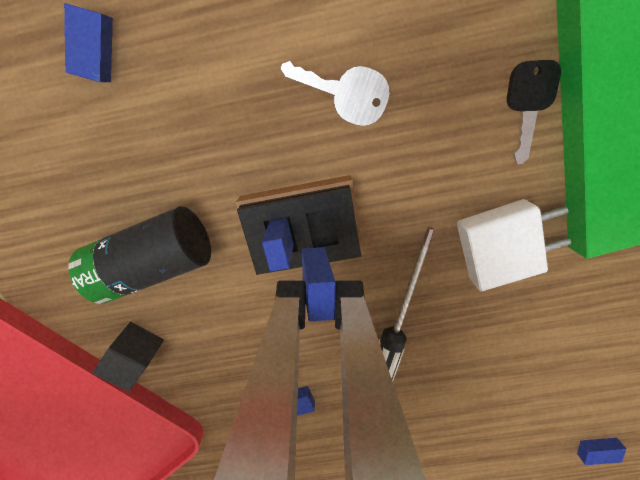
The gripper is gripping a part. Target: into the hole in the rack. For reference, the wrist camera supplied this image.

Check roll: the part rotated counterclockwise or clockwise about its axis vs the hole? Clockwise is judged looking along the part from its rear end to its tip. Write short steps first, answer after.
Across its tip, its midline runs from (302, 265) to (324, 263)
Matched to the hole, that would run from (302, 266) to (324, 261)
So it's rolled about 11° clockwise
Answer: Clockwise
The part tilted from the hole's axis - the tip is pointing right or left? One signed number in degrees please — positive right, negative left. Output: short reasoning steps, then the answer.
Tip at (313, 264)
20 mm back along its center line: (319, 290)
If it were straight, that would be at (312, 290)
The difference has a component of 6.8 px right
At about 2.85 px/mm, that's 6.8 / 2.85 = 2.4 mm
Its rear end leans asin(2.4 / 20) = 7° that way, so its tip points left
Answer: -7
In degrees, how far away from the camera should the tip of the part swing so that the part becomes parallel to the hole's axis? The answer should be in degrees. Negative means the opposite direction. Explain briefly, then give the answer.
If it were straight, the part would be seen about 27° from end-on
It's seen about 28° from end-on
Its rear end leans 28 - 27 = 1° farther from the camera, so its tip points closer to the camera
Answer: 1
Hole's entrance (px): (322, 229)
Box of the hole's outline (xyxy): [305, 208, 339, 248]
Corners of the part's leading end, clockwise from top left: (301, 248), (324, 247), (324, 280), (302, 281)
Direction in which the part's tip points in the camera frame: [-0.12, -0.40, 0.91]
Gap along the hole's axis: 37.4 mm
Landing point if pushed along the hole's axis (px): (314, 230)
